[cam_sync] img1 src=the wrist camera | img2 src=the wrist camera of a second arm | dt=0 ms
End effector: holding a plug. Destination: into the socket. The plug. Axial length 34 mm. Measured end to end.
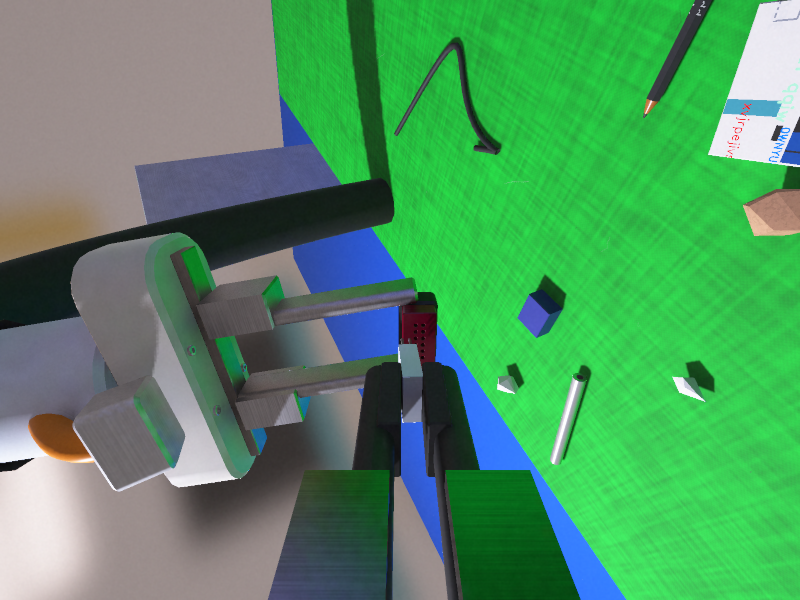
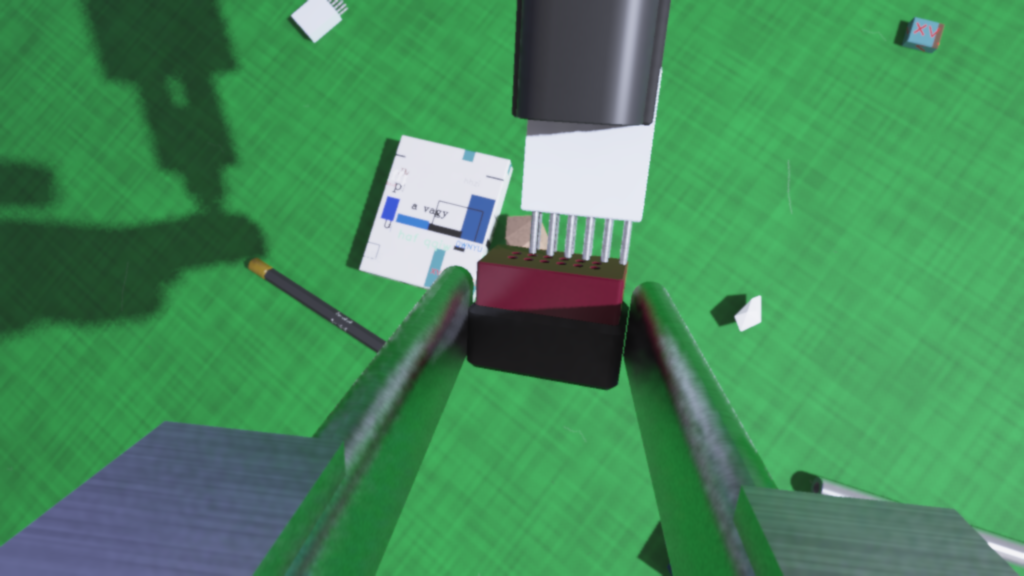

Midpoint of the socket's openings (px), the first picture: (419, 341)
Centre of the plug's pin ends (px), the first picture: (405, 355)
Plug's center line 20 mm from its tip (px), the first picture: (409, 379)
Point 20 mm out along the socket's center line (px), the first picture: (422, 364)
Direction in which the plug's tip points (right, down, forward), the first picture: [-0.06, -0.38, 0.92]
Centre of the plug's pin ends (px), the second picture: (577, 255)
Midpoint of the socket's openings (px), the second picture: (554, 260)
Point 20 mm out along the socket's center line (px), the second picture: (562, 163)
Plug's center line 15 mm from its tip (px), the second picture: (585, 177)
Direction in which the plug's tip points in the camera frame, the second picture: [-0.06, 0.95, 0.29]
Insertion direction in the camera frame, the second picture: [-0.05, 0.94, 0.33]
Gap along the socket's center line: 3.4 mm
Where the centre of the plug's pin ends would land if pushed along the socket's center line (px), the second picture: (576, 272)
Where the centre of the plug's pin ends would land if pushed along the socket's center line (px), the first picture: (405, 352)
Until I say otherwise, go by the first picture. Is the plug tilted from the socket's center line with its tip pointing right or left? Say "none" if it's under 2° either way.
Left
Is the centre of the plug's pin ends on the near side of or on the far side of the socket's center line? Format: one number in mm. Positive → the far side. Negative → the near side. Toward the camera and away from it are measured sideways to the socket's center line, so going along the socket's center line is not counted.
4.9
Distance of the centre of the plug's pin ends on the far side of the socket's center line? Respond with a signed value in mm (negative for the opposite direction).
4.9
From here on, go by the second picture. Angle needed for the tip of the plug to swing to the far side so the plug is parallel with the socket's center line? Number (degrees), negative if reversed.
2.6
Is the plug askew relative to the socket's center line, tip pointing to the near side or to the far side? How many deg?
2.6° to the near side
